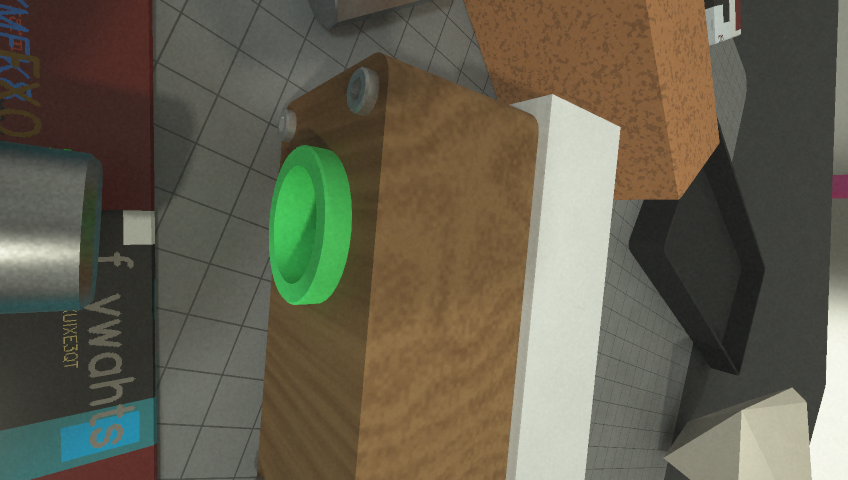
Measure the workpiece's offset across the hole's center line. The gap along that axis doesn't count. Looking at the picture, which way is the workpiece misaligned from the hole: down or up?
Down
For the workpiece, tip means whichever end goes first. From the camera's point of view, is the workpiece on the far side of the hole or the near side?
The near side
